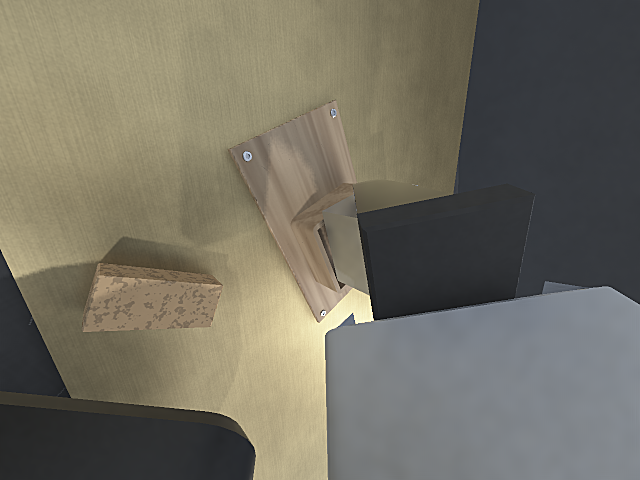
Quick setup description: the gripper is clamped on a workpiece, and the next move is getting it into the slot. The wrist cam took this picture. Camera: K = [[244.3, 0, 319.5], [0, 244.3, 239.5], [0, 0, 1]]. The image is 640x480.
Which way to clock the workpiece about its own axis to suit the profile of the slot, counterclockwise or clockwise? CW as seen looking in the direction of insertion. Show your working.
Across its leading end, its midline runs from (350, 196) to (360, 260)
Matched to the slot, that would run from (346, 198) to (363, 258)
So it's rolled about 8° clockwise
Final answer: Counterclockwise
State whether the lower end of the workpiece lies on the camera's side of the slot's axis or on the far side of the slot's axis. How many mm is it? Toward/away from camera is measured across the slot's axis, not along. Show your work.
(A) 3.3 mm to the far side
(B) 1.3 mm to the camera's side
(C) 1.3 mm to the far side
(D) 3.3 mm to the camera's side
Leading end at (355, 230), slot at (354, 239)
Gap along the axis ≈ 1.7 mm
Pushed straight in, it lands at (353, 230)
Its miss has a component of 3.7 px towards the camera
Scale that way ≈ 1.11 px/mm
Offset = 3.7 / 1.11 = 3.3 mm
Final answer: D
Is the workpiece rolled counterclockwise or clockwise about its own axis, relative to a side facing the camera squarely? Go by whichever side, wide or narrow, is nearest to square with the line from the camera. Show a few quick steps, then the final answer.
Across its leading end, its midline runs from (350, 196) to (360, 260)
Square to the camera, that would run from (364, 195) to (346, 265)
So it's rolled about 35° counterclockwise
Final answer: Counterclockwise
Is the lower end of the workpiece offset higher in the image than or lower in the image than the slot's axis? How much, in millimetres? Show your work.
Leading end at (355, 230), slot at (354, 239)
Gap along the axis ≈ 1.7 mm
Pushed straight in, it lands at (353, 230)
Its miss has a component of 9.0 px up in the image
Scale that way ≈ 1.74 px/mm
Offset = 9.0 / 1.74 = 5.2 mm
Final answer: 5.2 mm higher
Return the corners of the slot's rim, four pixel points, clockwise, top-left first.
(317, 230), (369, 189), (382, 247), (340, 289)
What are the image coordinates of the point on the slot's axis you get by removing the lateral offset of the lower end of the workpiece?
(356, 240)
